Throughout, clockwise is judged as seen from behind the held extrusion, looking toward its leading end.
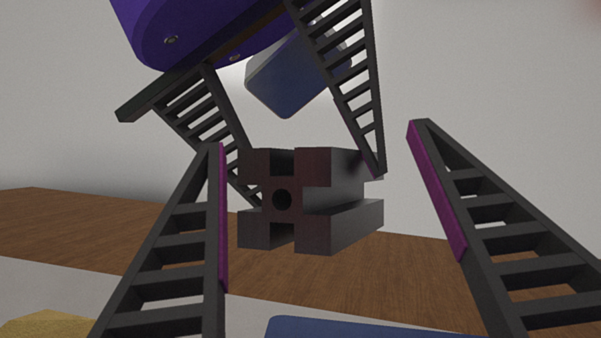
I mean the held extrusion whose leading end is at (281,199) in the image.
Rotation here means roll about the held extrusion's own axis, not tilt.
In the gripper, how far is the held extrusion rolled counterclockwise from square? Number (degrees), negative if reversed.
27

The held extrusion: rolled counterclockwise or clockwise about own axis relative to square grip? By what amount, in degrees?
counterclockwise, 27°

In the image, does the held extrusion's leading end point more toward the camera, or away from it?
toward
